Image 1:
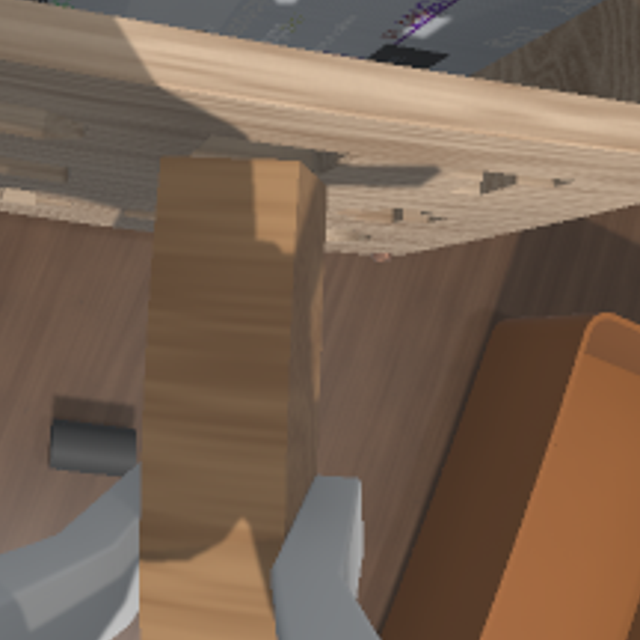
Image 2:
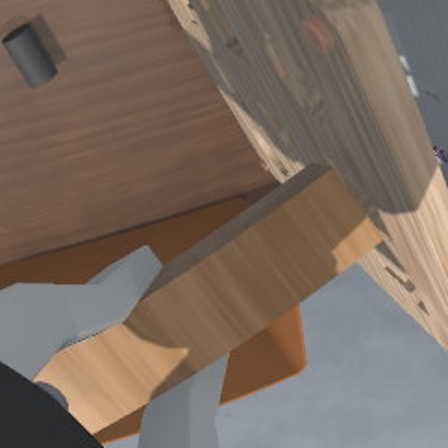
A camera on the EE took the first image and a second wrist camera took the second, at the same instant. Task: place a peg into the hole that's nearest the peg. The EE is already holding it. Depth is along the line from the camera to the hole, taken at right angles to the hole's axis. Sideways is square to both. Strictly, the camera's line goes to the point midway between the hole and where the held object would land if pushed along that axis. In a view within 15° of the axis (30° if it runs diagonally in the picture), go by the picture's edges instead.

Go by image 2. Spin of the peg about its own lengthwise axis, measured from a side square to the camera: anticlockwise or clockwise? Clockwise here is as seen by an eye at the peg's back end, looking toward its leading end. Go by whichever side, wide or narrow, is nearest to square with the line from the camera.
Clockwise
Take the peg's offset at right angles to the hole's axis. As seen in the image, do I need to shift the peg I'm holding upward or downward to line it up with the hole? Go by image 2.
downward
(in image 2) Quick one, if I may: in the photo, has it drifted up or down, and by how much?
Up, 2 mm
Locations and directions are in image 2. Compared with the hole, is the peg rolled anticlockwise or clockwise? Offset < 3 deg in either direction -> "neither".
Anticlockwise
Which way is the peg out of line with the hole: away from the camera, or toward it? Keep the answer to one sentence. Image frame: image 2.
It is out of line toward the camera.
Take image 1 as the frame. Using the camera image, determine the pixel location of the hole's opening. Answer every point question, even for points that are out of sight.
(267, 158)
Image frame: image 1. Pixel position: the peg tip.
(248, 172)
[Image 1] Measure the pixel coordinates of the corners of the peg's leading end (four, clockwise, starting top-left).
(160, 155), (299, 160), (327, 186), (205, 182)
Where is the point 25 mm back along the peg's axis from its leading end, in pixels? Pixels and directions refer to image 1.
(237, 354)
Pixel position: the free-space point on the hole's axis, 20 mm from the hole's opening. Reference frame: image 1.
(258, 302)
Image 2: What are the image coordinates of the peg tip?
(345, 198)
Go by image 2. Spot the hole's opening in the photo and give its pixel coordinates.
(357, 199)
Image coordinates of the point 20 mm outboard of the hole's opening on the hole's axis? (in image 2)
(285, 254)
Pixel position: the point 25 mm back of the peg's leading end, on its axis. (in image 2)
(253, 266)
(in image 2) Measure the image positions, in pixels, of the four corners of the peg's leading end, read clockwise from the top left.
(311, 162), (333, 167), (384, 238), (356, 225)
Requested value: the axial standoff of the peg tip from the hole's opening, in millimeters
2
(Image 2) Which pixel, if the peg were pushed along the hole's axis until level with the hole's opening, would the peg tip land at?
(353, 192)
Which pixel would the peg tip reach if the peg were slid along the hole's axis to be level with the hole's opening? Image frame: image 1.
(249, 156)
